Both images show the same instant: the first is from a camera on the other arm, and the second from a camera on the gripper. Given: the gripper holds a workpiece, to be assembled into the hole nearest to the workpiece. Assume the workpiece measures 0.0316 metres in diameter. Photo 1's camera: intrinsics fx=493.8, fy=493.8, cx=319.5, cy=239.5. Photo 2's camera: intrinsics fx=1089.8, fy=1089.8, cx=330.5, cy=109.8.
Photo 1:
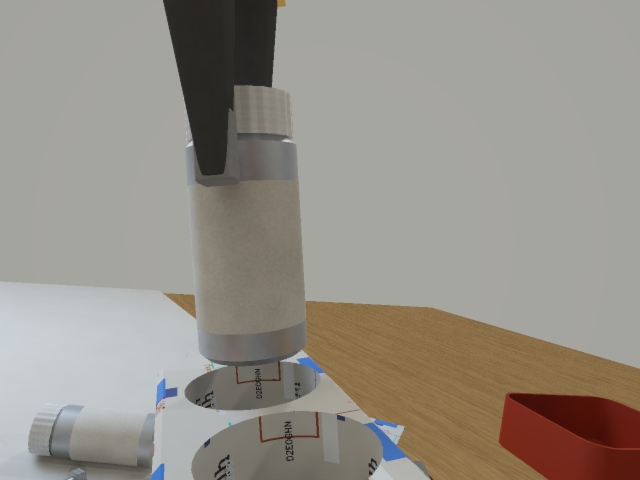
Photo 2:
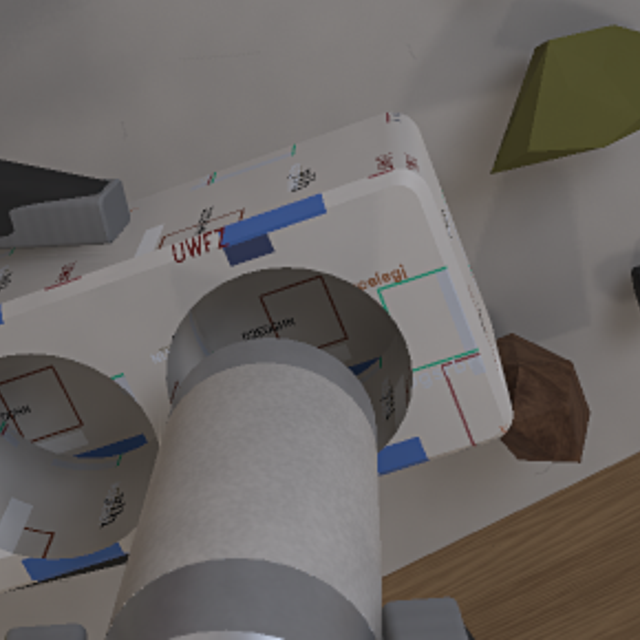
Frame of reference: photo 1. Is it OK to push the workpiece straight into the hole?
Yes. It's lined up and straight, so guide it straight in.
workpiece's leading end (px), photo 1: (254, 350)
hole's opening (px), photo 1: (253, 382)
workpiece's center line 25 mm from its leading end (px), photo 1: (249, 266)
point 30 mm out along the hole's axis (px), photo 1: (247, 283)
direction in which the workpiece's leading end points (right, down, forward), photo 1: [0.05, 1.00, 0.07]
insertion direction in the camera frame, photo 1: [0.06, 1.00, 0.07]
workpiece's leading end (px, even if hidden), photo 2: (273, 422)
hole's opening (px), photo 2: (289, 379)
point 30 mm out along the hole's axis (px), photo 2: (276, 497)
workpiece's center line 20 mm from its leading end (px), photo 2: (263, 506)
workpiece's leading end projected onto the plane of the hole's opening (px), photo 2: (277, 386)
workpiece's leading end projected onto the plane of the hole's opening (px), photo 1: (256, 384)
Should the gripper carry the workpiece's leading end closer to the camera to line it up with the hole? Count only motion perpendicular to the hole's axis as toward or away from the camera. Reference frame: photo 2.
yes
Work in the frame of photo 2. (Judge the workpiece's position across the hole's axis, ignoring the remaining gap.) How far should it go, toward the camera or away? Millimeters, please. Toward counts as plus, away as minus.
+1.4 mm
